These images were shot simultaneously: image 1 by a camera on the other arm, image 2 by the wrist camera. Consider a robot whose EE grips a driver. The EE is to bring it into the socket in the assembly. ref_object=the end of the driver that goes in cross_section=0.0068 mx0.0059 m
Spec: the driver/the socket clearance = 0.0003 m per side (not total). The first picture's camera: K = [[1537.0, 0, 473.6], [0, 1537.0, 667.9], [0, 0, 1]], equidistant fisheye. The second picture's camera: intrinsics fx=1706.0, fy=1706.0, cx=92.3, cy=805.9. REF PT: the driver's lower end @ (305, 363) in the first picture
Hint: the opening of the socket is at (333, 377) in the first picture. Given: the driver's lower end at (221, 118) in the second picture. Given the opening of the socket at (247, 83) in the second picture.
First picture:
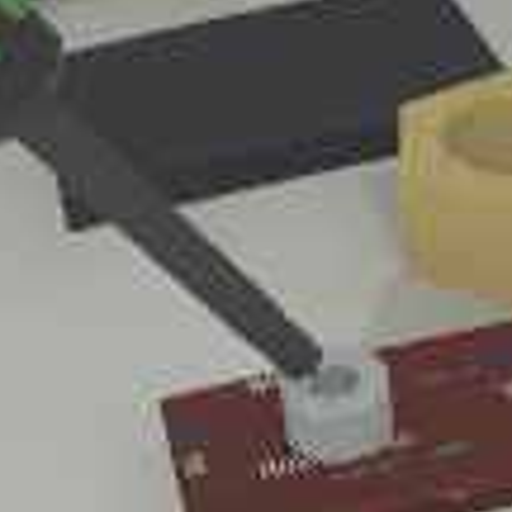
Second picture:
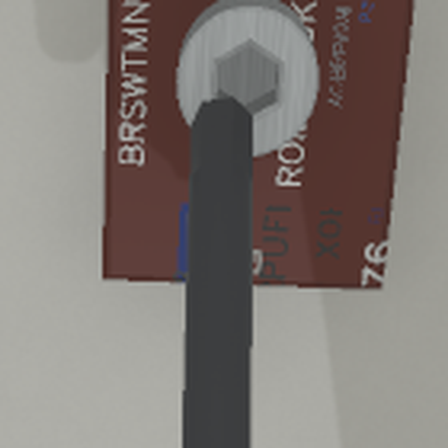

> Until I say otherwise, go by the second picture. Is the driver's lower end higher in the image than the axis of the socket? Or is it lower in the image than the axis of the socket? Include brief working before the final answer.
Tip at (221, 118), socket at (247, 83)
Gap along the axis ≈ 1.5 mm
Pushed straight in, it lands at (221, 115)
Its miss has a component of 31.5 px toward the bottom of the picture
Scale that way ≈ 9.8 px/mm
Offset = 31.5 / 9.8 = 3.2 mm
Answer: Lower
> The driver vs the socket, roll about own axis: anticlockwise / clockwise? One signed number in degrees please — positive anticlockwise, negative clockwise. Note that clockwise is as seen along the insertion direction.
-18
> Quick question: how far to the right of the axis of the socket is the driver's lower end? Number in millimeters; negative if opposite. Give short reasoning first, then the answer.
Tip at (221, 118), socket at (247, 83)
Gap along the axis ≈ 1.5 mm
Pushed straight in, it lands at (221, 115)
Its miss has a component of 24.5 px to the left
Scale that way ≈ 9.23 px/mm
Offset = 24.5 / 9.23 = 2.7 mm
Answer: -2.7
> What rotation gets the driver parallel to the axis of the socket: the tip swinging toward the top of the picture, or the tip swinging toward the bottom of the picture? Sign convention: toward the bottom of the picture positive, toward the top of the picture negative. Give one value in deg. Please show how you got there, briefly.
Tip at (221, 118)
30 mm back along its center line: (218, 332)
If it were straight, that would be at (220, 186)
The difference has a component of 157.8 px toward the bottom of the picture
At about 10.4 px/mm, that's 157.8 / 10.4 = 15.2 mm
Its rear end leans asin(15.2 / 30) = 30° that way, so its tip points toward the top of the picture
Answer: 30
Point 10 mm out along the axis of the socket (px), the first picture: (326, 322)
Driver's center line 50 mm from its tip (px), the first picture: (68, 148)
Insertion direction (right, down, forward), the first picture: [0.03, 0.62, 0.79]
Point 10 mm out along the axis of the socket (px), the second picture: (248, 103)
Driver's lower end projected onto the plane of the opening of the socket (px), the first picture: (307, 371)
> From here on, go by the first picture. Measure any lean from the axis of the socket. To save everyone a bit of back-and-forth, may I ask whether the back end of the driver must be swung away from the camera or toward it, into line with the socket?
Away
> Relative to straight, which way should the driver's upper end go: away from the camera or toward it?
Its upper end should go away from the camera.
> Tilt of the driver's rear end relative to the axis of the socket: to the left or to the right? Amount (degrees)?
Left, 30°
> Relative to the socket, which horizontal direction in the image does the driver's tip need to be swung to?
Left
